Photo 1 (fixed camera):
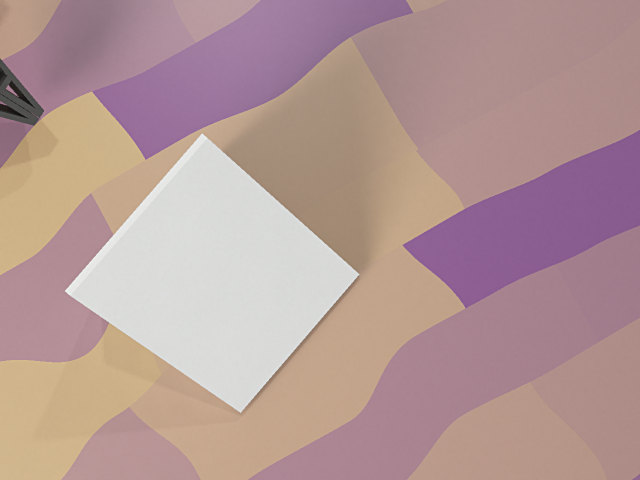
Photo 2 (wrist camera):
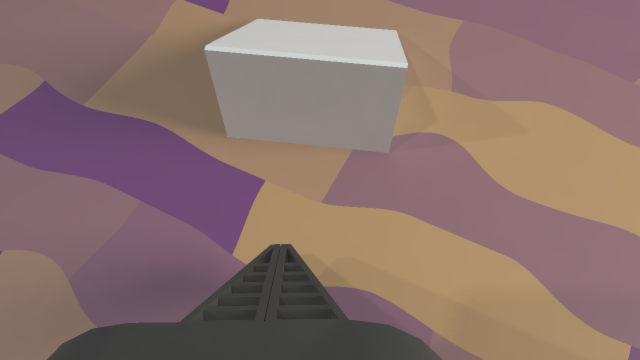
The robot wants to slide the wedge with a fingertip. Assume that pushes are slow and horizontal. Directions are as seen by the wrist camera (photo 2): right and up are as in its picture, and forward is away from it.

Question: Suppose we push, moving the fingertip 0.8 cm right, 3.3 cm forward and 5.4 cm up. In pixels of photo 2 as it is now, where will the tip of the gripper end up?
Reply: (310, 101)

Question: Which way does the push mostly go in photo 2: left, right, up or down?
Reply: up

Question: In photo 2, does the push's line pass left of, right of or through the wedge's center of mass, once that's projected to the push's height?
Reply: Through it

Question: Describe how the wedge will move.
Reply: It slides along with almost no turn.

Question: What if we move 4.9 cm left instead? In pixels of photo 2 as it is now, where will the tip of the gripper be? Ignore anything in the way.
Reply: (111, 268)

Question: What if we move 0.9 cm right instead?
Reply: (311, 268)

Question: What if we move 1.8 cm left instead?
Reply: (221, 268)

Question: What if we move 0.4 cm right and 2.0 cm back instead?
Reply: (290, 283)
